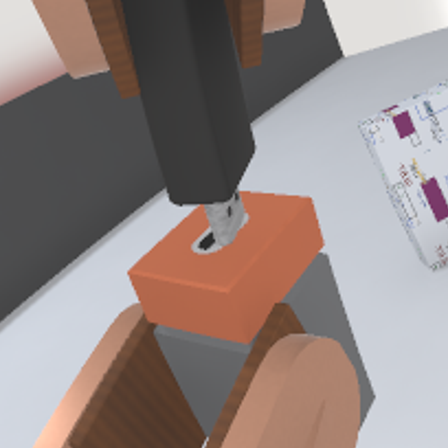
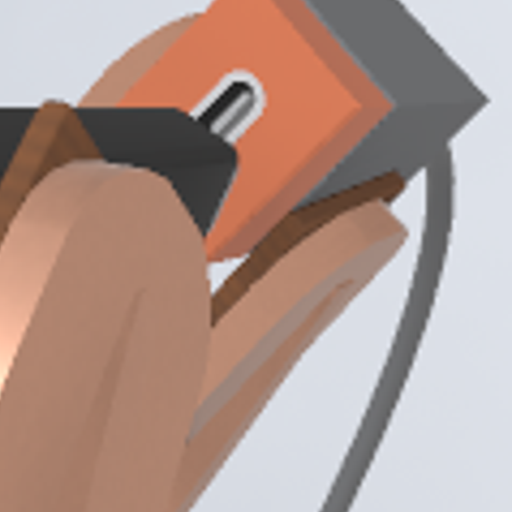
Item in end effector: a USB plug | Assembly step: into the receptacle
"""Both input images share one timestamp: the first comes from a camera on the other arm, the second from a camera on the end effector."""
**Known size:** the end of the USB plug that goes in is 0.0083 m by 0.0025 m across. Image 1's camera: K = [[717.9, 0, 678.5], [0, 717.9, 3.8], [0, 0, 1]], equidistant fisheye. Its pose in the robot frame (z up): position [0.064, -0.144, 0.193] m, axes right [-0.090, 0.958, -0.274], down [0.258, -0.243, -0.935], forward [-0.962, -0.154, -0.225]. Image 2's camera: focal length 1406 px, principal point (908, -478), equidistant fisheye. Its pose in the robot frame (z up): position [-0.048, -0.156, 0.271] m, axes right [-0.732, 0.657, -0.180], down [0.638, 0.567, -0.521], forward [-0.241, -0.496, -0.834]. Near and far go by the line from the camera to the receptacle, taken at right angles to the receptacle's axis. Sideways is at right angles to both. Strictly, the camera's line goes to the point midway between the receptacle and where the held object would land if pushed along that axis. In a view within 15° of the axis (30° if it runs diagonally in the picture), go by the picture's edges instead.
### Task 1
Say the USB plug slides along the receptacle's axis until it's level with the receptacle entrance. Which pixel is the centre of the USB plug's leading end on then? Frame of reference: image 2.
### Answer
(232, 190)
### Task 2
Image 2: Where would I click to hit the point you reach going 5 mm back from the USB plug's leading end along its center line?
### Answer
(188, 196)
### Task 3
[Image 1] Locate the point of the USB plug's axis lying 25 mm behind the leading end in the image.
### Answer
(180, 26)
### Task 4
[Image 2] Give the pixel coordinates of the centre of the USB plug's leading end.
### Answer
(215, 192)
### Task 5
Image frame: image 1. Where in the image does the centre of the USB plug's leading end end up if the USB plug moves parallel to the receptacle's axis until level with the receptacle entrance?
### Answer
(239, 252)
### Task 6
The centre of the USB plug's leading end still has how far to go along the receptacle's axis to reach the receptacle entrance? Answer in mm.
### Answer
3.4 mm
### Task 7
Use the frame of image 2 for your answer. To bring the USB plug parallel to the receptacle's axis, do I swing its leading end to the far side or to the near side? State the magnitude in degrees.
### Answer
0°
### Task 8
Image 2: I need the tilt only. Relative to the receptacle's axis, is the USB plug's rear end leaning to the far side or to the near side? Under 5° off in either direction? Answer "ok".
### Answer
ok
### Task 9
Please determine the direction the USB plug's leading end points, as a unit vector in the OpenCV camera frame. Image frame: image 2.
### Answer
[0.01, 0.36, 0.93]
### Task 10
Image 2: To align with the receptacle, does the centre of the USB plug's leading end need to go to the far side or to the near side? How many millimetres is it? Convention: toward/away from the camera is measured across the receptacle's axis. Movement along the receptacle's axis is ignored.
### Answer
Far side, 0.1 mm
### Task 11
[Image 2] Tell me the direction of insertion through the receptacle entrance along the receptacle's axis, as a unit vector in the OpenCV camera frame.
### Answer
[0.01, 0.37, 0.93]
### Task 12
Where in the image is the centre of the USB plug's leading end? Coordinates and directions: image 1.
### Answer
(231, 228)
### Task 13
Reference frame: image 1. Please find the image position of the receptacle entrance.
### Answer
(220, 232)
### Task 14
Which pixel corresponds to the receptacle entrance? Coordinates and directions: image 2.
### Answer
(220, 118)
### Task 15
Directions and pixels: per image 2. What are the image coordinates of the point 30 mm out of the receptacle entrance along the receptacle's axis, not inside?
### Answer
(31, 119)
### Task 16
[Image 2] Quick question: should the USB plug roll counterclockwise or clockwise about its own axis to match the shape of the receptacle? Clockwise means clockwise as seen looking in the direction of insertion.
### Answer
Clockwise
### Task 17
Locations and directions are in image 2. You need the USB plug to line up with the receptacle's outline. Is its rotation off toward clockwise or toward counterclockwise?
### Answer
It's off toward counterclockwise.
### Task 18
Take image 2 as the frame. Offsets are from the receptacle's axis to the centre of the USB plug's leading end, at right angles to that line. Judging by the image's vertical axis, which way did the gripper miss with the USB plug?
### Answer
Down
